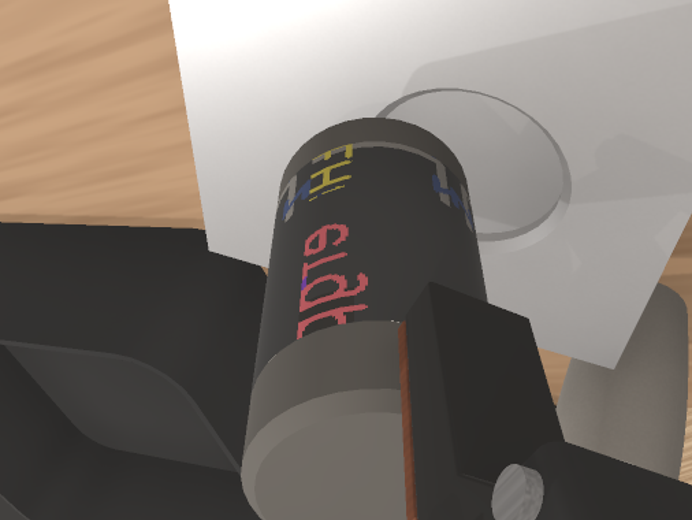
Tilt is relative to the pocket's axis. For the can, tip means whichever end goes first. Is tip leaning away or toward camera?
away

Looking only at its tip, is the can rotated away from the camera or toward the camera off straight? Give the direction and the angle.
Away from the camera, 15°

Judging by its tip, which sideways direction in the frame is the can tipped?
Left

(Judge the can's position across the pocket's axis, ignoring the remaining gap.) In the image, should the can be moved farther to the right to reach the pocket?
Yes

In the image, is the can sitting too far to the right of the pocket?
No
